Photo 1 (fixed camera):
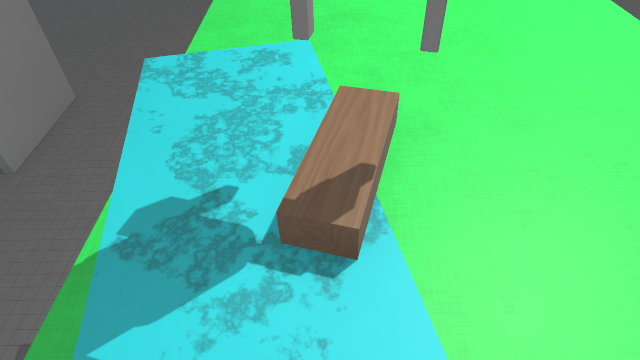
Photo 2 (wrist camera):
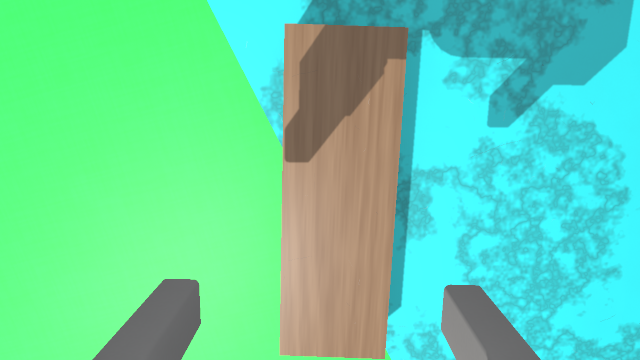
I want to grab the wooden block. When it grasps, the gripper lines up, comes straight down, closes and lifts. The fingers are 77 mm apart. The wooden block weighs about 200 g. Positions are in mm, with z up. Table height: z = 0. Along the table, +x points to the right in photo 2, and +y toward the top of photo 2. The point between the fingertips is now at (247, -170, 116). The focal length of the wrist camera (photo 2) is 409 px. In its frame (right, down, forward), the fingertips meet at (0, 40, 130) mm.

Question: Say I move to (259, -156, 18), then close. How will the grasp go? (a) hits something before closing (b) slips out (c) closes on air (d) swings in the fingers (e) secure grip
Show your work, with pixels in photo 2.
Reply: Open fingertips: (274, 193) and (416, 195)
Their height above the table: 18 mm
Way in: clear.
The fingers overlap it by 15 mm from their tips.
Width at the pads: 57 mm
Once gripped, the pads press on it head-on.
Weight: about 200 g
Center of mass: (337, 196), 2 mm horizontally from the middle of where it's gripped
The pads can hold that.
Answer: e

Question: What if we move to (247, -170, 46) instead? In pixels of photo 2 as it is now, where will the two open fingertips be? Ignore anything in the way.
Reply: (243, 233) and (401, 236)

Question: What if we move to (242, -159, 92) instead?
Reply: (206, 245) and (414, 249)

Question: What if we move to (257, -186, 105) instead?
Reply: (241, 330) and (460, 335)
